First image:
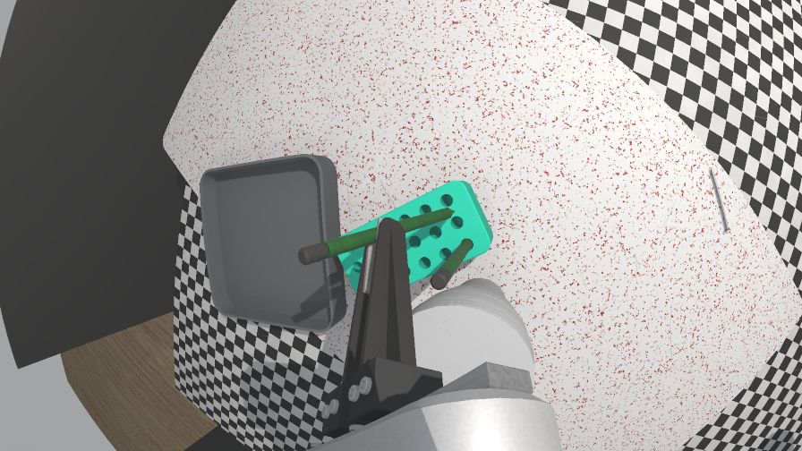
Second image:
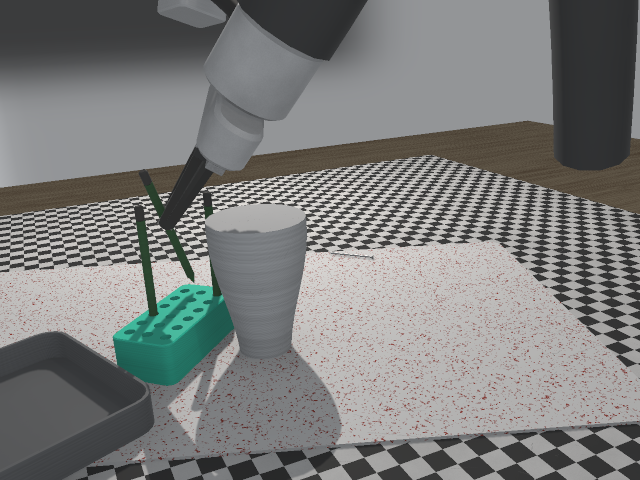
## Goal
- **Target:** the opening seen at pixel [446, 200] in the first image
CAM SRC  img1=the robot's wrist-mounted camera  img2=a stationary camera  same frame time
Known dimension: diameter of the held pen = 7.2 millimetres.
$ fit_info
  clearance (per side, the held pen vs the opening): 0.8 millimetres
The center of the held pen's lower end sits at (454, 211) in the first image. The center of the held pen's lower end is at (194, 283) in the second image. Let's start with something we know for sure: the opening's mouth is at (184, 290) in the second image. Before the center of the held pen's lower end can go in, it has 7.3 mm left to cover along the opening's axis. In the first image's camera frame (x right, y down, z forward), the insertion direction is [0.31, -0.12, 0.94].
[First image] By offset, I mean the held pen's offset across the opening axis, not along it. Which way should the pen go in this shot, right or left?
It should go left.

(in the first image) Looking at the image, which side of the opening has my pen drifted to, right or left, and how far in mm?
Right, 6.8 mm

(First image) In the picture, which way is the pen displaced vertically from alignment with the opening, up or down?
Down

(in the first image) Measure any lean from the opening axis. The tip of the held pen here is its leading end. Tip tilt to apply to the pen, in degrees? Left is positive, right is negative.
+20°

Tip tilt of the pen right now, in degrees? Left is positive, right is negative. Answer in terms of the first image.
-20°

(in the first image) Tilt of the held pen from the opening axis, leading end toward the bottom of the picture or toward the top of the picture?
Up
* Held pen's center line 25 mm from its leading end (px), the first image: (433, 217)
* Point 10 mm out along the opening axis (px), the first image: (443, 201)
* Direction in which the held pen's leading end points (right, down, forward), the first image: [0.62, -0.18, 0.76]
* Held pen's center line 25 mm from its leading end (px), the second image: (184, 262)
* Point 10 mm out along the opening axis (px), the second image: (183, 280)
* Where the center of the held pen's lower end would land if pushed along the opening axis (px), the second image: (195, 290)
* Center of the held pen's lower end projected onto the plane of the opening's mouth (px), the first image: (456, 210)
